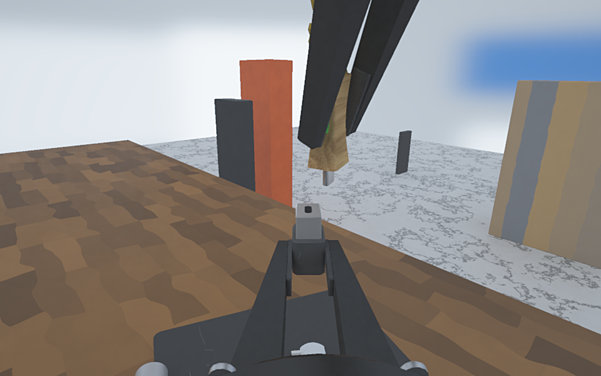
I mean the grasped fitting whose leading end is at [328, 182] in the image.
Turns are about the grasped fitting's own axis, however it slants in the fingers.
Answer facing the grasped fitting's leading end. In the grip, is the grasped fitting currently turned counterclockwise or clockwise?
clockwise

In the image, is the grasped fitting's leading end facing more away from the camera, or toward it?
away

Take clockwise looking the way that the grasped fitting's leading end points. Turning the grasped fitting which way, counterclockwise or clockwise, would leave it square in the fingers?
clockwise
